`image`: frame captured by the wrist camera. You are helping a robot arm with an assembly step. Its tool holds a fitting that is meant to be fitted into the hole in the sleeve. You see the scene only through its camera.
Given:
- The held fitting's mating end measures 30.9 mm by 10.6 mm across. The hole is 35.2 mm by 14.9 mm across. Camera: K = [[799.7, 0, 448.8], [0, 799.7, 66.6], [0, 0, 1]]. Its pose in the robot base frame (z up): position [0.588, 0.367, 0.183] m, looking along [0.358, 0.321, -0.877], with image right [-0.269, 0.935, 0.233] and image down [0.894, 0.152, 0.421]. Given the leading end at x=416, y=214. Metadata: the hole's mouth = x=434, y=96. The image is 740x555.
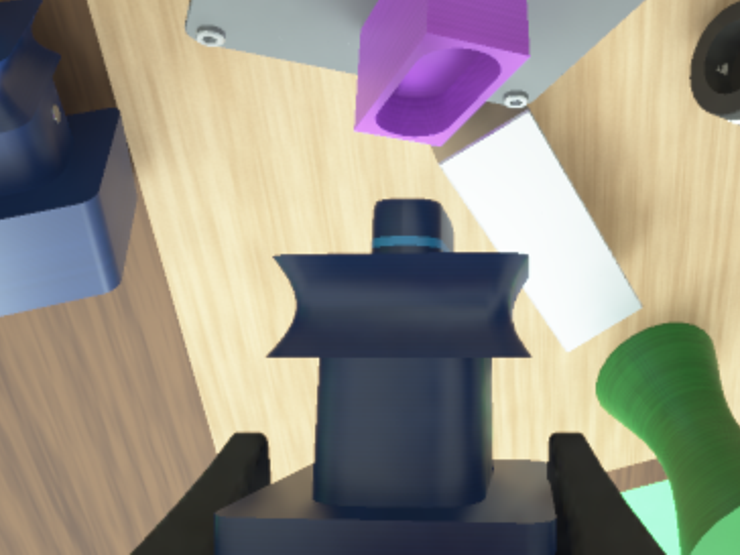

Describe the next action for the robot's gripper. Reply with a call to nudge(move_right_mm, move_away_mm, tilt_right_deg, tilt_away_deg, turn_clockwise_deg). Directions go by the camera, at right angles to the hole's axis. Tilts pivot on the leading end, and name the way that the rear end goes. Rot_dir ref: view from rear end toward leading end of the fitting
nudge(2.8, 1.4, 0, -10, 28)
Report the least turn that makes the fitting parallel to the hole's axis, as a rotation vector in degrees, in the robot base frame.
[3, -10, -2]
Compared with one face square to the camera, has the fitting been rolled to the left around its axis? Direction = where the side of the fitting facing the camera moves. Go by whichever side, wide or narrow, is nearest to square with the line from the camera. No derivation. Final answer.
Yes
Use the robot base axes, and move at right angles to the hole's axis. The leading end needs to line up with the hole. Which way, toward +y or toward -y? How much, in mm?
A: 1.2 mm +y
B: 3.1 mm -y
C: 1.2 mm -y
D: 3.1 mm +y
D
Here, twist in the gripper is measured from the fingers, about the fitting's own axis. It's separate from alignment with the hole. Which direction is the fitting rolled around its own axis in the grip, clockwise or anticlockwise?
Anticlockwise
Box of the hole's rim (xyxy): [375, 48, 500, 136]
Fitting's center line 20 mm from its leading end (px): x=414, y=343
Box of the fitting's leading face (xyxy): [375, 197, 452, 227]
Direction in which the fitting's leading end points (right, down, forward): [0.00, -0.94, 0.34]
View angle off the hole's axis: 62 degrees
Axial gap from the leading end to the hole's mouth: 22.6 mm
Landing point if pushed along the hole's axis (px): x=419, y=93
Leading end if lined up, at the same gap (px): x=433, y=217
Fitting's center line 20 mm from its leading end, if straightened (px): x=413, y=340
